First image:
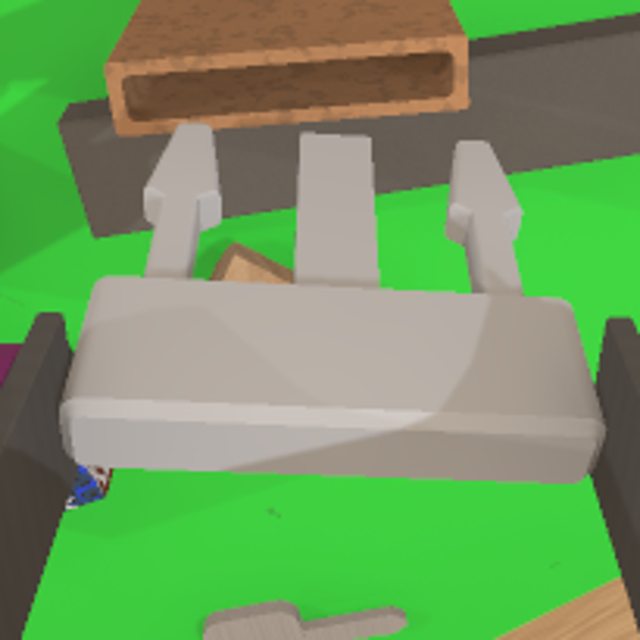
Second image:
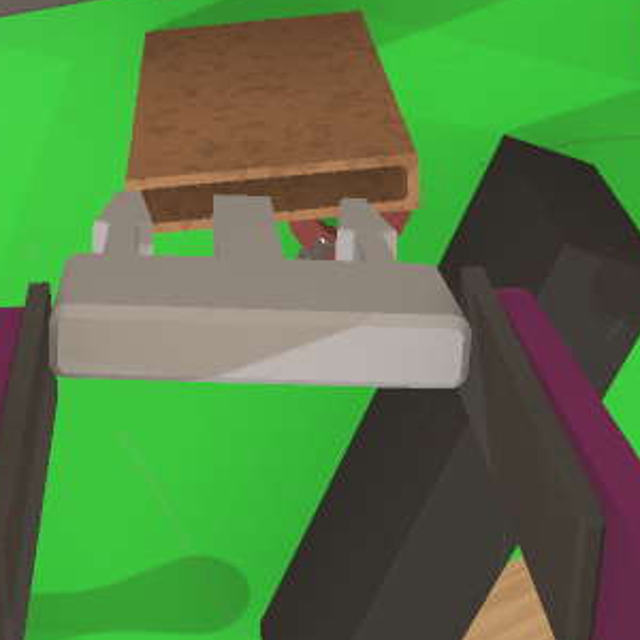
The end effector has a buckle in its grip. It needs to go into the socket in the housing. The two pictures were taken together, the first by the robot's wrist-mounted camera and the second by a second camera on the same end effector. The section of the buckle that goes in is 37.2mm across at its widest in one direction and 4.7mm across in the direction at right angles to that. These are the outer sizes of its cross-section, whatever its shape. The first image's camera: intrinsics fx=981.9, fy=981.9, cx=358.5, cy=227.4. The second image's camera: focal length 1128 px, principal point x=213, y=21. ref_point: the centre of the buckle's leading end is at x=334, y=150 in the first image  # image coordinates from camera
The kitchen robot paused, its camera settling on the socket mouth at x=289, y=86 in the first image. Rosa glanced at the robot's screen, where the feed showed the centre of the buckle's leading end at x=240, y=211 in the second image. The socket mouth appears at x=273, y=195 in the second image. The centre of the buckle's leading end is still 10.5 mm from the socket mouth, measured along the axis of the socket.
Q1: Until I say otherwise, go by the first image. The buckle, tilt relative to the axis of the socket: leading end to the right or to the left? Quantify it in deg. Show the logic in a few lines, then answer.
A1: Leading end at x=334, y=150
30 mm back along its center line: x=335, y=351
If it were straight, that would be at x=343, y=299
The difference has a component of 7.3 px to the left
At about 12.14 px/mm, that's 7.3 / 12.14 = 0.6 mm
Its back end leans asin(0.6 / 30) = 1° that way, so its leading end points to the right
Final answer: Right, 1°

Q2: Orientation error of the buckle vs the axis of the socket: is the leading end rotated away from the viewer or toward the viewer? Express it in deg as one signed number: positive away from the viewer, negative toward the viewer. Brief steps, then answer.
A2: If it were straight, the buckle would be seen about 24° from end-on
It's seen about 34° from end-on
Its back end leans 34 - 24 = 10° away from the viewer, so its leading end points toward the viewer
Final answer: -10

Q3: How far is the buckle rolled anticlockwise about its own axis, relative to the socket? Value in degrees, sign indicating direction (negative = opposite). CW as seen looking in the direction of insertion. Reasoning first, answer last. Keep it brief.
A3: Across its leading end, its midline runs from x=177, y=141 to x=487, y=159
Matched to the socket, that would run from x=179, y=160 to x=489, y=140
So it's rolled about 8° clockwise
Final answer: -8

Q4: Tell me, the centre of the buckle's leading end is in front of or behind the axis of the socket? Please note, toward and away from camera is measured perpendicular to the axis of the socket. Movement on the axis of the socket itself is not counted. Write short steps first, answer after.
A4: The first image: leading end at x=334, y=150, socket at x=289, y=86
The second image: leading end at x=240, y=211, socket at x=273, y=195
Let g be the gap along the axis, d the offset away from the first image's camera, and s the offset to the right in the first image
s ≈ 4.9 mm
In the first image it looks 6.5 mm out along the axis: 0.34 g + 0.94 d - 0.06 s = 6.5
In the second image it looks 1.7 mm out along the axis: 0.49 g - 0.87 d - 0.09 s = 1.7
Solving: g = 10.5 mm, d = 3.4 mm
Final answer: Behind

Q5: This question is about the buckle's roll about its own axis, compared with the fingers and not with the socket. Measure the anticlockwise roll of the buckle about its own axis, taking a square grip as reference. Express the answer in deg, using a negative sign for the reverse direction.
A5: -4

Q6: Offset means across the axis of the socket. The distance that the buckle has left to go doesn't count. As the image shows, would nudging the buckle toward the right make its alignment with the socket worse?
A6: Yes
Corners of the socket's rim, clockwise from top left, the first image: x=119, y=76, x=453, y=50, x=454, y=97, x=128, y=122
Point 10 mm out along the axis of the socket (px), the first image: x=288, y=119
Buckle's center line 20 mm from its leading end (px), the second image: x=249, y=269
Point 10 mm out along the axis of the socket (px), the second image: x=277, y=231
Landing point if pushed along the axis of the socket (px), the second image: x=238, y=174
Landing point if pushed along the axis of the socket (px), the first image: x=332, y=114

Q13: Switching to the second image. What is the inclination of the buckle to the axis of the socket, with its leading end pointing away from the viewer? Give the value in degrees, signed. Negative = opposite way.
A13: 10

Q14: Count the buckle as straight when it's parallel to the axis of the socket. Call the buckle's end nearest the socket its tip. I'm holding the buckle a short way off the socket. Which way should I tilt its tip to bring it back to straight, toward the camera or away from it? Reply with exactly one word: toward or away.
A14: toward

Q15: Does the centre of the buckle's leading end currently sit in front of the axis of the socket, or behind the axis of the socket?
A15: In front

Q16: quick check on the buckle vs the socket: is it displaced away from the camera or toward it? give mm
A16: toward the camera, 3.8 mm
